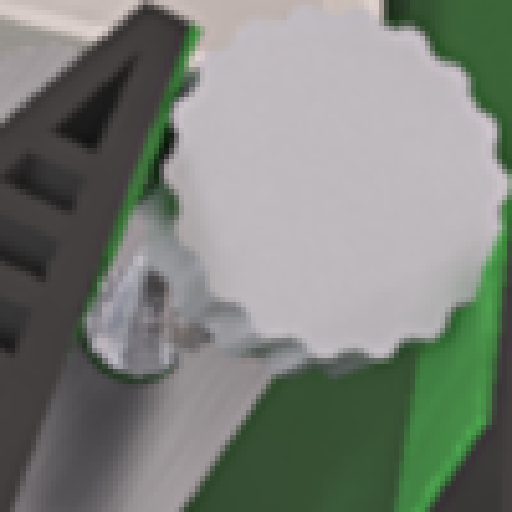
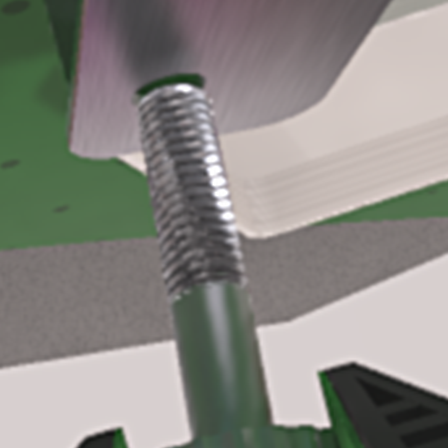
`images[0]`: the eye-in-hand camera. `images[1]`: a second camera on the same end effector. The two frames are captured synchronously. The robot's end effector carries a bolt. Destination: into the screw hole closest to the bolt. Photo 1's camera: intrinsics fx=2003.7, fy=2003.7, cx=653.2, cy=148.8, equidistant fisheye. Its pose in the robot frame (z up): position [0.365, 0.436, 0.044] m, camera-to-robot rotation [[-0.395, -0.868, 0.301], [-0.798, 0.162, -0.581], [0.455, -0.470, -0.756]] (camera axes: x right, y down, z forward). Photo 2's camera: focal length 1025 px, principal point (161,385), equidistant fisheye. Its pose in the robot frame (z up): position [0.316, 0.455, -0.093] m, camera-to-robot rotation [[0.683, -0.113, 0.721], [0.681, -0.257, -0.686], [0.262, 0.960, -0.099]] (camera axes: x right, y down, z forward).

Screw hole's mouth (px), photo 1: (132,331)

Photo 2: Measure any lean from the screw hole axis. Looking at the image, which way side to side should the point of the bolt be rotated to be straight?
Left
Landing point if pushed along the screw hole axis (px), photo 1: (131,331)
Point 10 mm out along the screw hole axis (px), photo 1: (154,293)
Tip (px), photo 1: (137,322)
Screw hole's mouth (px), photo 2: (168,90)

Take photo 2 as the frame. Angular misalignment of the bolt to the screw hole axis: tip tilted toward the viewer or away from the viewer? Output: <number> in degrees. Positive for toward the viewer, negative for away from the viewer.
-12.8

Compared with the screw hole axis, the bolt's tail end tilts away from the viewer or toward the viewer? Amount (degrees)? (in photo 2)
Toward, 12.8°
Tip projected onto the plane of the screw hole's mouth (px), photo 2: (168,90)
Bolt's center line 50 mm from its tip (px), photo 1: (278,222)
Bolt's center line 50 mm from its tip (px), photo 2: (229,410)
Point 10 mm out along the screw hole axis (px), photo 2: (185,148)
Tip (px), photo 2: (173,105)
